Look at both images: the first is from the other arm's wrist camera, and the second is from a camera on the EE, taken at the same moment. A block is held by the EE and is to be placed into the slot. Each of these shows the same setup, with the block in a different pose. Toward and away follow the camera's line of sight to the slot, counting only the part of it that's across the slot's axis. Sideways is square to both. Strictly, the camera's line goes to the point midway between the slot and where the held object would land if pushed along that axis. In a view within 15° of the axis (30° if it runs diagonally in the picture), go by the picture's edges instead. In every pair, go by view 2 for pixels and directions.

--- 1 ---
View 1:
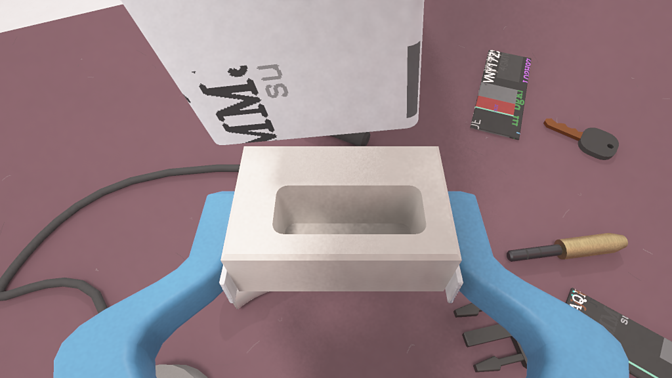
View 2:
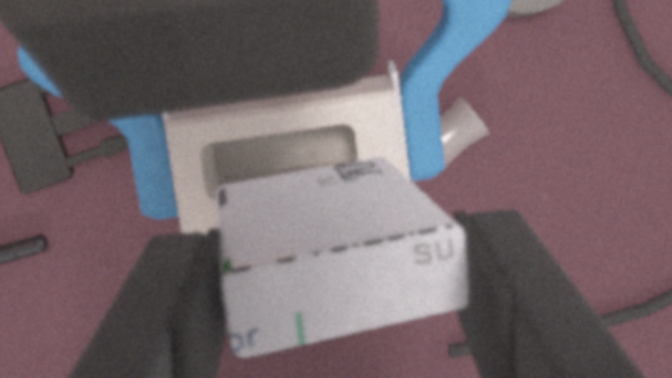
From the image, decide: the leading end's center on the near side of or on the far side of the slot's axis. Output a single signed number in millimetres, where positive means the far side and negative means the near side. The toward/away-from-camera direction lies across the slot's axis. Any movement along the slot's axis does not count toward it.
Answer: -1.5
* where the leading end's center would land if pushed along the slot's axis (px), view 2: (308, 156)

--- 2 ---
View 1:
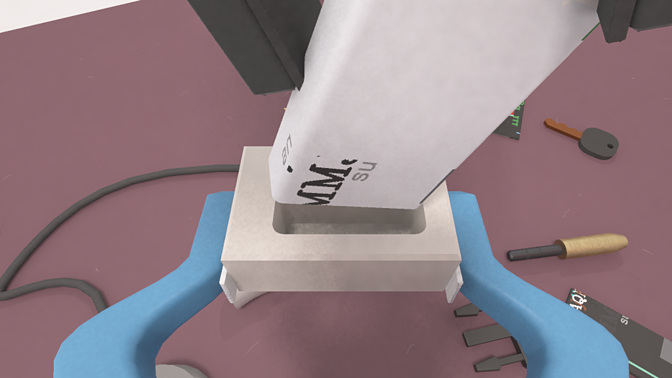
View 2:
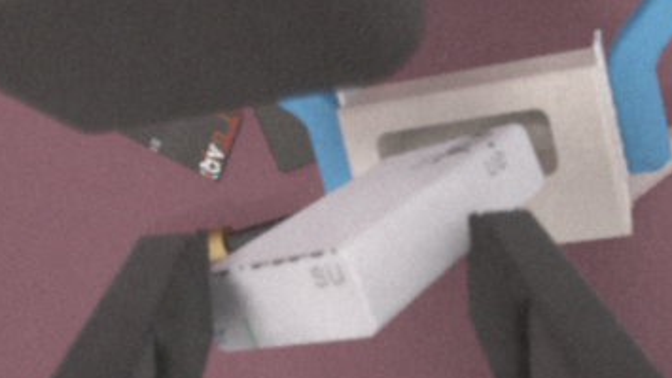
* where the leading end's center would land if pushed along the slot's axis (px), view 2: (468, 155)

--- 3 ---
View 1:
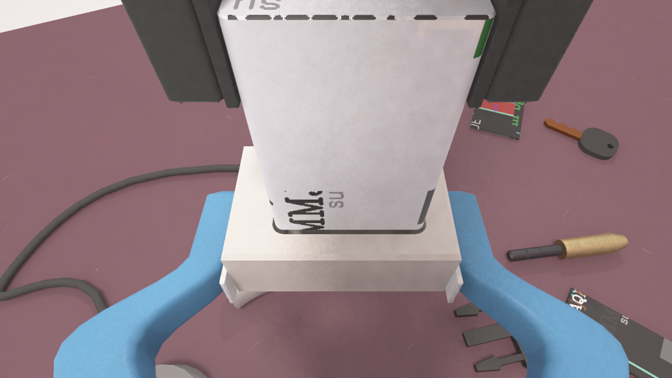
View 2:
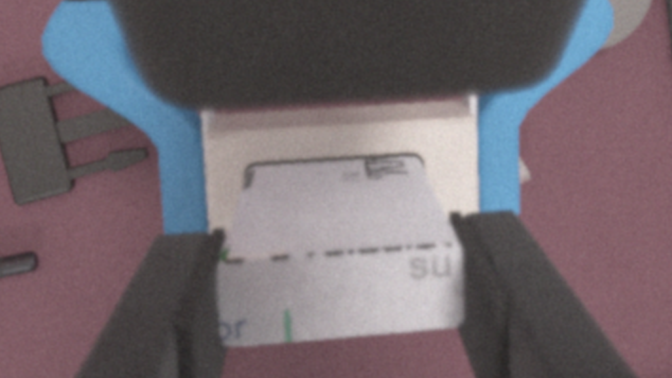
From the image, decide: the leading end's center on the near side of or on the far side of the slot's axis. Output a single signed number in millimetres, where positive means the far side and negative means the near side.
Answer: 0.0
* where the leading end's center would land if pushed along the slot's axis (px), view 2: (335, 191)

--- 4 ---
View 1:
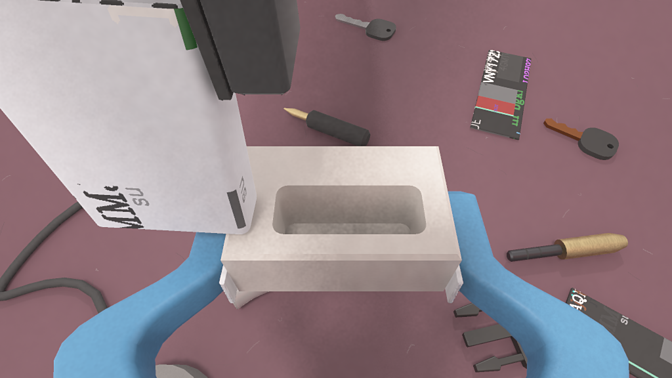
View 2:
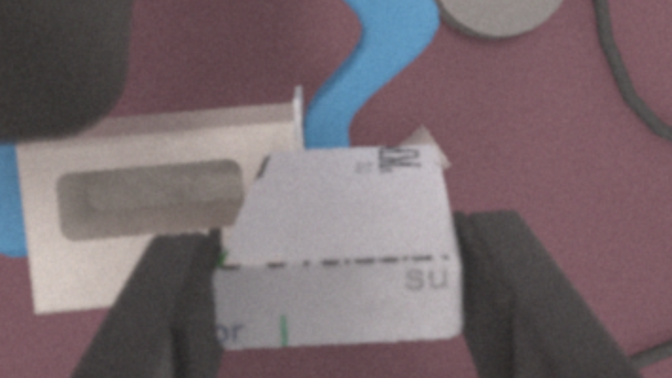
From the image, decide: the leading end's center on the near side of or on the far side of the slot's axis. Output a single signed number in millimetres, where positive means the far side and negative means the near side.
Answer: -14.3
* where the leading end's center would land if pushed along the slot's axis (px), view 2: (351, 174)

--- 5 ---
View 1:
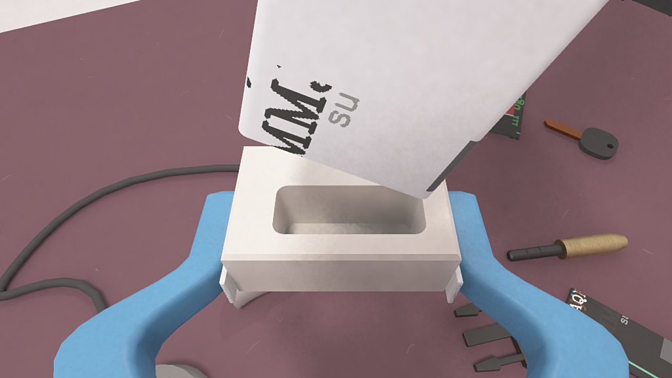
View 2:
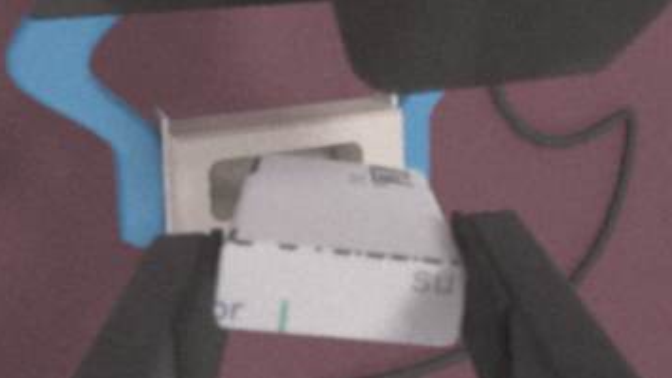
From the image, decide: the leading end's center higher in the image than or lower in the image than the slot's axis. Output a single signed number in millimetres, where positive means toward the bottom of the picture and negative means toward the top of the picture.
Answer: -3.4
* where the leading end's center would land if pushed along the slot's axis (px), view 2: (296, 162)

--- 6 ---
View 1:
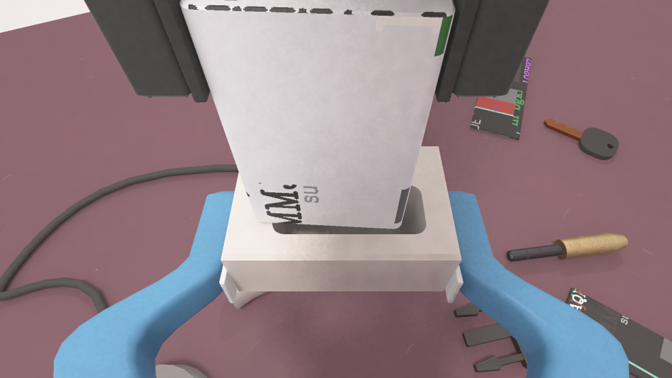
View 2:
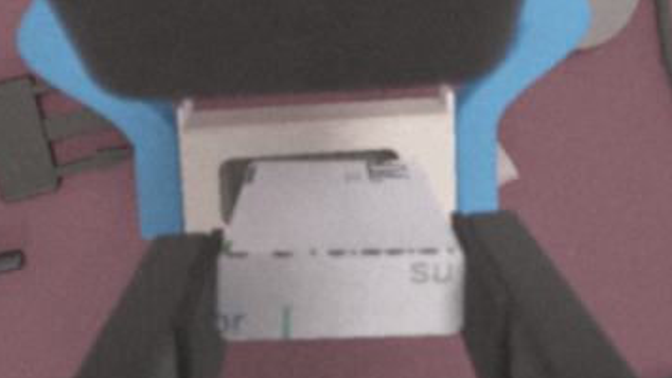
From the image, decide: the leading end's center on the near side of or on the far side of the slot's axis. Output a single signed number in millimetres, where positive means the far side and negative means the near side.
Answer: 0.7
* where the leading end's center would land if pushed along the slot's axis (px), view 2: (335, 190)
